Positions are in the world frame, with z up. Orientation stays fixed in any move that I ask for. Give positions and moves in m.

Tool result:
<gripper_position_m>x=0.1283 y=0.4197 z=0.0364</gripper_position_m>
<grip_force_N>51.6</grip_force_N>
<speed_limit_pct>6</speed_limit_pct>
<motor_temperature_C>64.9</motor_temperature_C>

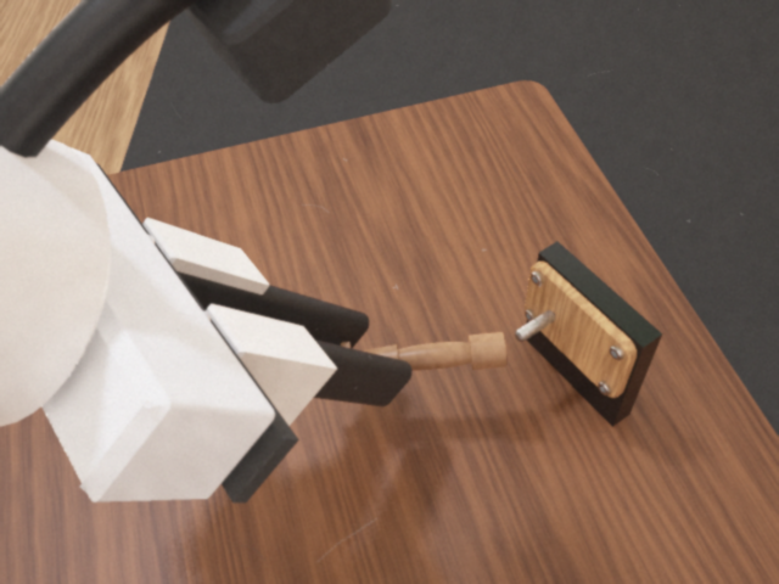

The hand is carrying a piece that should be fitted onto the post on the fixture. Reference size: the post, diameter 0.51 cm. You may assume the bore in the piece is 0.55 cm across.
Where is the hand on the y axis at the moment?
0.4197 m

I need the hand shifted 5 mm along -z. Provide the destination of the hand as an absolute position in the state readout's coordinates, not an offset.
x=0.1283 y=0.4197 z=0.0314
